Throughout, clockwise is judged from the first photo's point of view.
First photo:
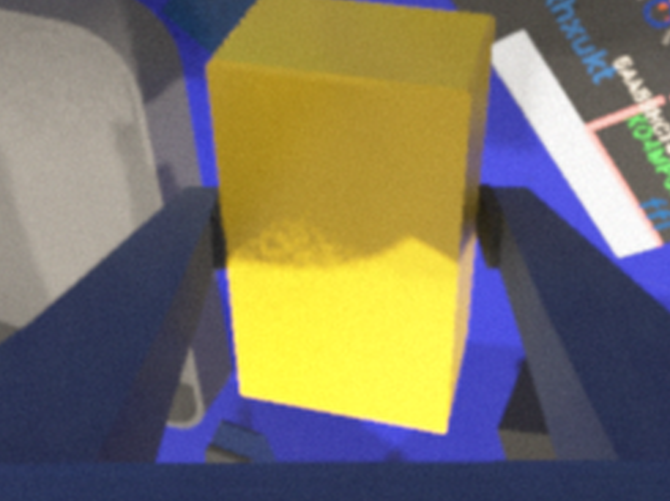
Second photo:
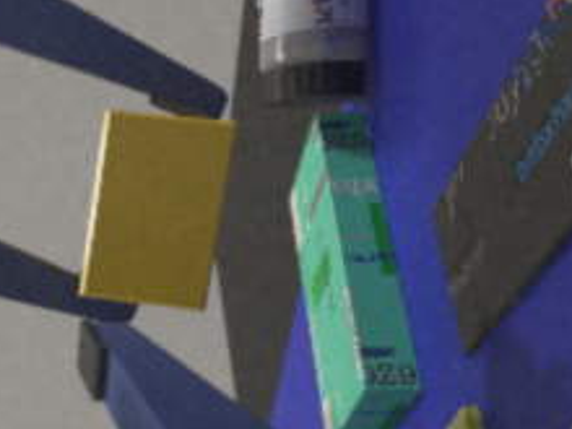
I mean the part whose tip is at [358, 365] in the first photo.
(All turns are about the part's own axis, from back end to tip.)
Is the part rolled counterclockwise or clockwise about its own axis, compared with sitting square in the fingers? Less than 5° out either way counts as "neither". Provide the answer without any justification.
Clockwise

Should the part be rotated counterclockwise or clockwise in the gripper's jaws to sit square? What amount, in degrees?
14° counterclockwise
